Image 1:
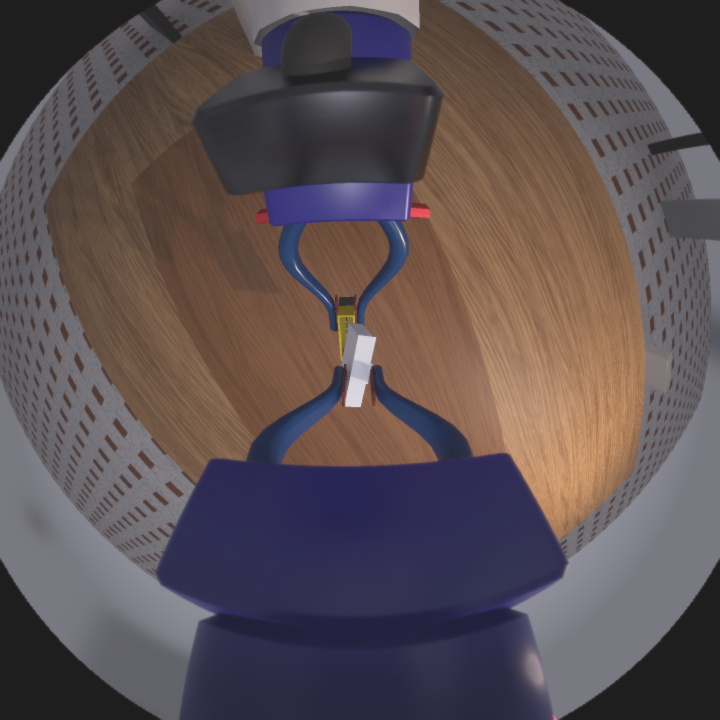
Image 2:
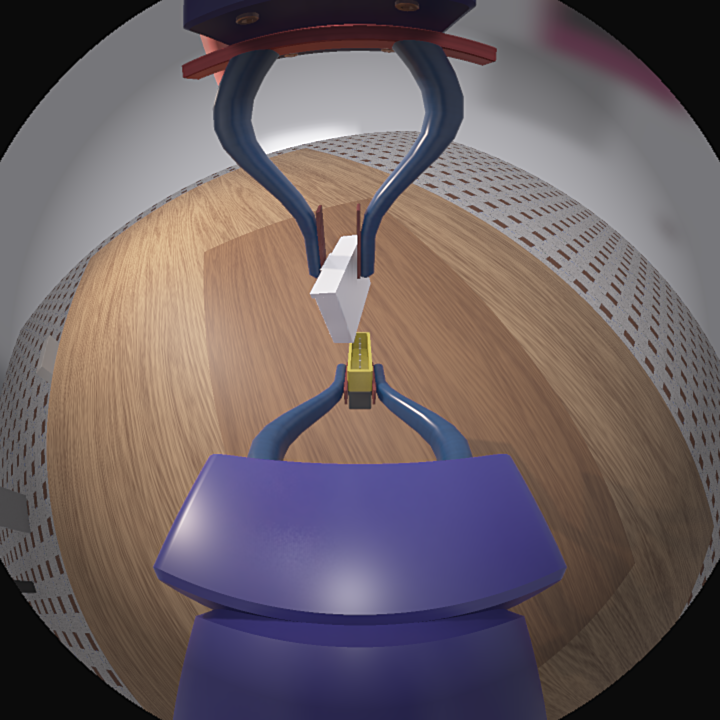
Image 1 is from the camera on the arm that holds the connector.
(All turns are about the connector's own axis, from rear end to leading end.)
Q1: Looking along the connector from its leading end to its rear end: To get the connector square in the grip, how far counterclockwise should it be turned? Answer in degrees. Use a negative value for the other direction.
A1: -12
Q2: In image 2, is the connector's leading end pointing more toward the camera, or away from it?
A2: Away
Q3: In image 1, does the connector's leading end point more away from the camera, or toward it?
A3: Away
